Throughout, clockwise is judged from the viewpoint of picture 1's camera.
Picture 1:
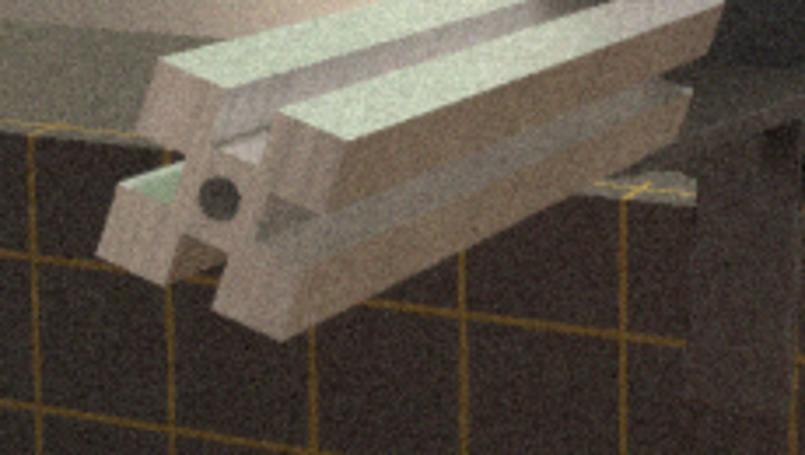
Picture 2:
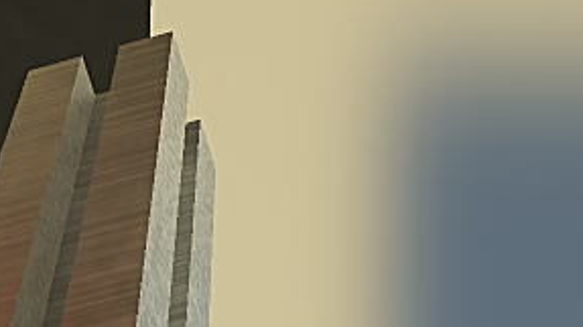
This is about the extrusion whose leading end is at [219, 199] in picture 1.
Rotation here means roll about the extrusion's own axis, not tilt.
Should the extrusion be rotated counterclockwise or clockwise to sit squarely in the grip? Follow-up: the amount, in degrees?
16° counterclockwise
